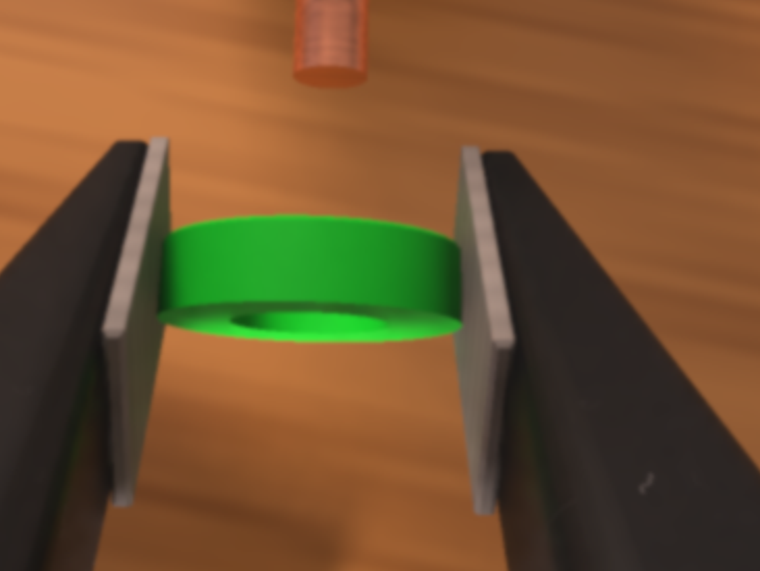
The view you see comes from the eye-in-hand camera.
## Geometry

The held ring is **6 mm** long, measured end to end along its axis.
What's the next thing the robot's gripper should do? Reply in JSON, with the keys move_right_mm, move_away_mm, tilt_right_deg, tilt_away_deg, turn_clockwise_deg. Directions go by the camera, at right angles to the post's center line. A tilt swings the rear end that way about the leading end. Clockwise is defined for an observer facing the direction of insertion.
{"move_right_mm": 1.0, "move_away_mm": 0.5, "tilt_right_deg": 0, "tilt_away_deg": 0, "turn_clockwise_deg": 0}
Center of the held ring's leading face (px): x=312, y=245
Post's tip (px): x=330, y=77
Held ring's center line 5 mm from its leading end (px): x=310, y=311
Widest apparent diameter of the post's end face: 75 px
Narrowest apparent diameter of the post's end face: 23 px
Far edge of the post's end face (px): x=329, y=88
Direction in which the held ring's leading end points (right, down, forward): [0.02, -0.92, 0.40]
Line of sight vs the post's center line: 72 degrees
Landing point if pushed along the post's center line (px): x=317, y=75
